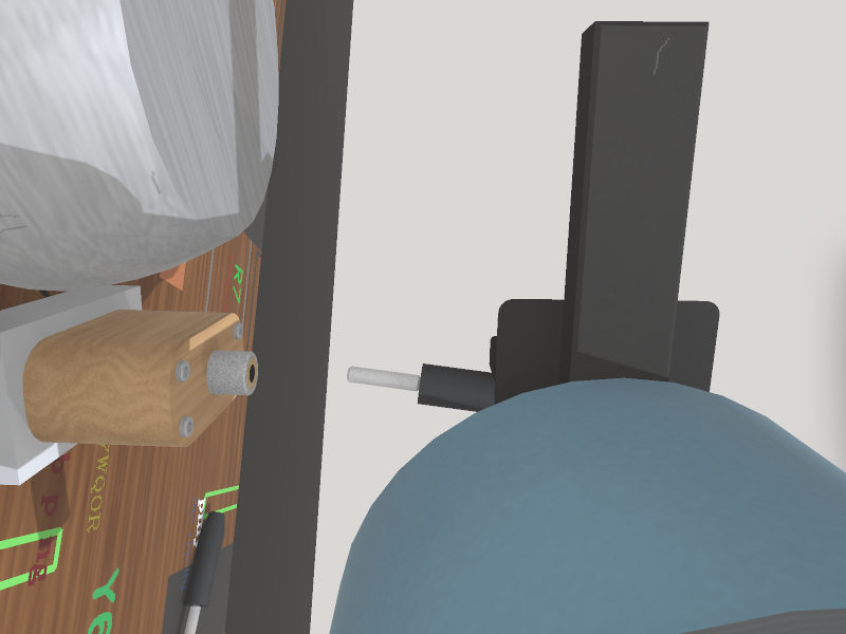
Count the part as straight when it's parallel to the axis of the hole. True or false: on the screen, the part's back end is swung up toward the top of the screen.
False
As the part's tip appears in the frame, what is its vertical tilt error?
Tip tilted up
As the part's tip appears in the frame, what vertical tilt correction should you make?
Tip tilted down
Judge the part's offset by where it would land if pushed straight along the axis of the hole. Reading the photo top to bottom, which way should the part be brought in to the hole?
Toward the bottom
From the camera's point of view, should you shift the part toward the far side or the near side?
The near side
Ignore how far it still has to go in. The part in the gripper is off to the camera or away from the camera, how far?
Away from the camera, 2.1 mm.
